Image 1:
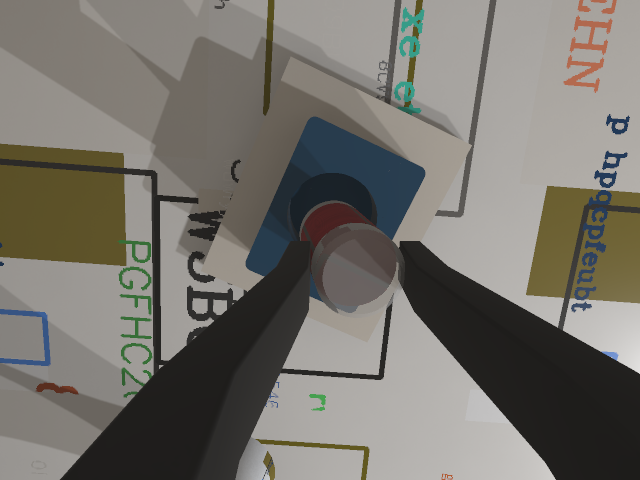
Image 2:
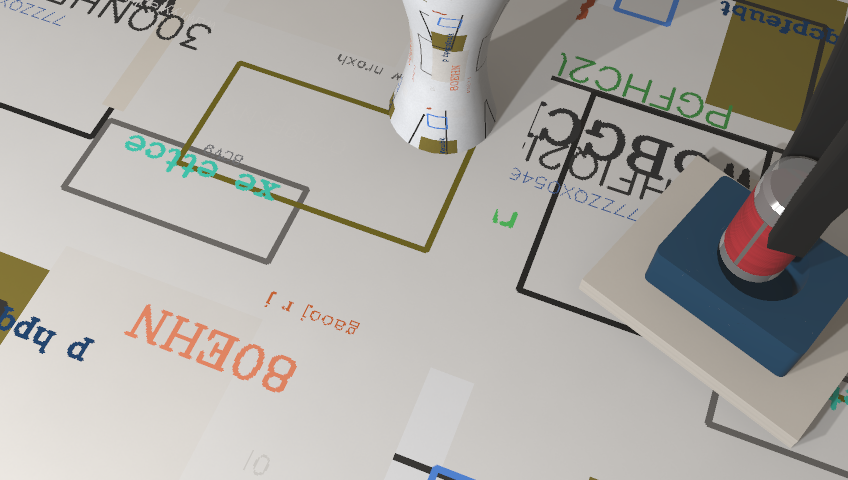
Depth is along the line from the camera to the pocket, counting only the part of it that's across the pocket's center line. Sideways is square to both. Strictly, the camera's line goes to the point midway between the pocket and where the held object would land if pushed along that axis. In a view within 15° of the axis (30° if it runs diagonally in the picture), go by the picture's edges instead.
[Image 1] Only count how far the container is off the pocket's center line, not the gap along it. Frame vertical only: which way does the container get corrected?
Toward the top
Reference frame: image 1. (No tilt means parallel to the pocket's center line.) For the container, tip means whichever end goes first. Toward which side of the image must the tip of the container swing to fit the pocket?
Right
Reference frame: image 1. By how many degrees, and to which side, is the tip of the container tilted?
7° to the left
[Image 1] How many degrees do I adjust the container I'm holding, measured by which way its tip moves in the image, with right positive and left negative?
7°
